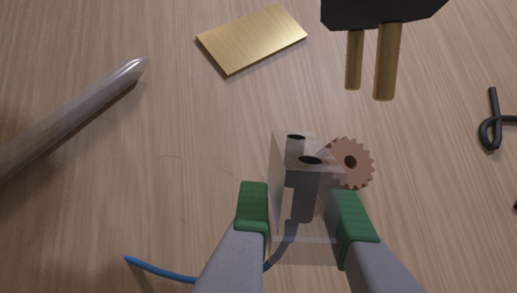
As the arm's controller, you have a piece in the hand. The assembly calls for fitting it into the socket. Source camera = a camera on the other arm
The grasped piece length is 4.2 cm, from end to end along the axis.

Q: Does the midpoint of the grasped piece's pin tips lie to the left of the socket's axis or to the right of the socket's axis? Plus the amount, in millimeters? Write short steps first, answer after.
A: Tip at (365,94), socket at (302,146)
Gap along the axis ≈ 15.4 mm
Pushed straight in, it lands at (353,151)
Its miss has a component of 51.5 px right
Scale that way ≈ 3.81 px/mm
Offset = 51.5 / 3.81 = 13.5 mm
Answer: 13.5 mm right
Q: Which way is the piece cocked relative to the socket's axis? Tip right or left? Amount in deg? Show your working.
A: Tip at (365,94)
20 mm back along its center line: (372,6)
If it were straight, that would be at (383,6)
The difference has a component of 11.4 px left
At about 4.64 px/mm, that's 11.4 / 4.64 = 2.5 mm
Its rear end leans asin(2.5 / 20) = 7° that way, so its tip points right
Answer: 7 degrees right
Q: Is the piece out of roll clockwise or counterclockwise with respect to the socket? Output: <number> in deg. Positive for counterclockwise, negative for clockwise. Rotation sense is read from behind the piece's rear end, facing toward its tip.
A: -1
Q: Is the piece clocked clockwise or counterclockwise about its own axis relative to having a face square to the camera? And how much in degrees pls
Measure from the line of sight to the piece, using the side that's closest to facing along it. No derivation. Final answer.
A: 23 degrees counterclockwise
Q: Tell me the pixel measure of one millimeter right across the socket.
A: 3.7
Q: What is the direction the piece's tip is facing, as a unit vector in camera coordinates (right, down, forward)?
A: [0.04, 0.95, 0.32]
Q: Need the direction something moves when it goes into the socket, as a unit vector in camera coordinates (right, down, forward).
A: [-0.08, 0.94, 0.32]
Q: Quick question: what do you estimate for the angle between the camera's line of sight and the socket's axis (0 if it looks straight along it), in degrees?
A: 72
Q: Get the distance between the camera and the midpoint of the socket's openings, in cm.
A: 7.6 cm
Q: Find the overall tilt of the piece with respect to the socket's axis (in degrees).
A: 7
